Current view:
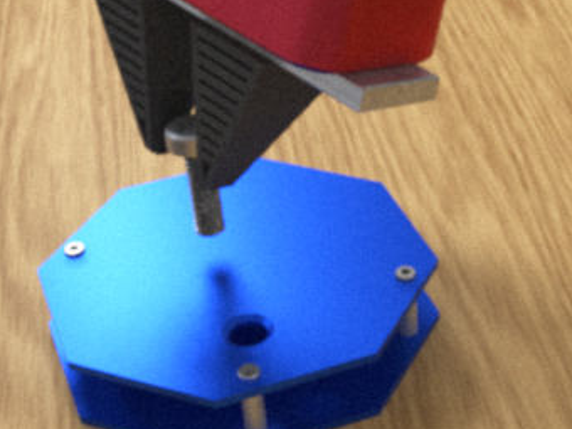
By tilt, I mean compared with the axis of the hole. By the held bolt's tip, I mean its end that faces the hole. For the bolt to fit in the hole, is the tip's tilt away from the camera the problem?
No
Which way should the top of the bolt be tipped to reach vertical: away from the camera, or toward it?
toward
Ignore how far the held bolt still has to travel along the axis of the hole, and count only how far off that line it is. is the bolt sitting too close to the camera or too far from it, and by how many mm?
too far from the camera, 34.2 mm
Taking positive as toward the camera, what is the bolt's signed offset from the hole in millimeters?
-34.2 mm
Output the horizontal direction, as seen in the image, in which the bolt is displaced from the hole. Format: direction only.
left
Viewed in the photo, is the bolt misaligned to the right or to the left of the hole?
Left
